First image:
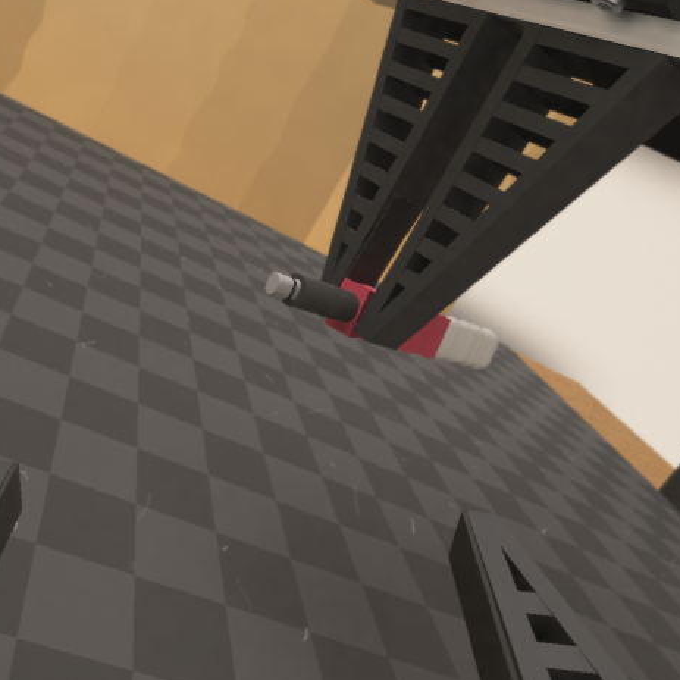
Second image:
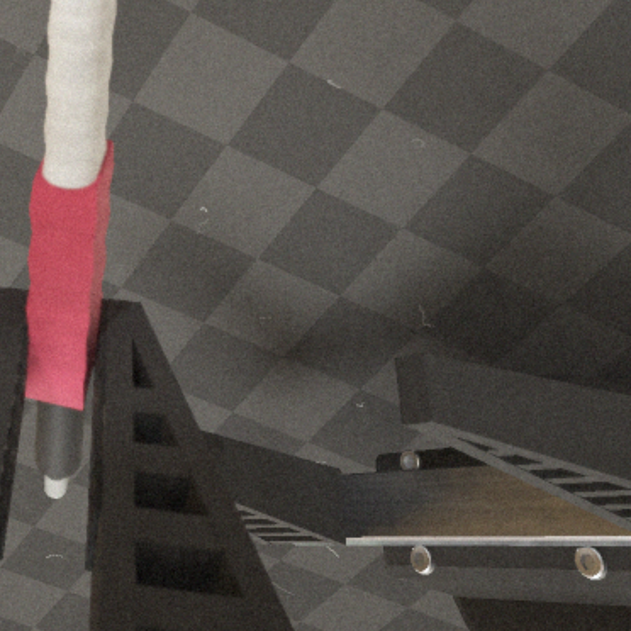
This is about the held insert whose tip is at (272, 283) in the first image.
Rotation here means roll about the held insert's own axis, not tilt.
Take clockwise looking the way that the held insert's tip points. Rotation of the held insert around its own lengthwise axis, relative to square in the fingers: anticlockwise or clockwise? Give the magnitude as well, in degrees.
9° clockwise
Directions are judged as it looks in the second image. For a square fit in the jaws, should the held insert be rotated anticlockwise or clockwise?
Anticlockwise
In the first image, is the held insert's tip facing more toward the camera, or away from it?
Toward
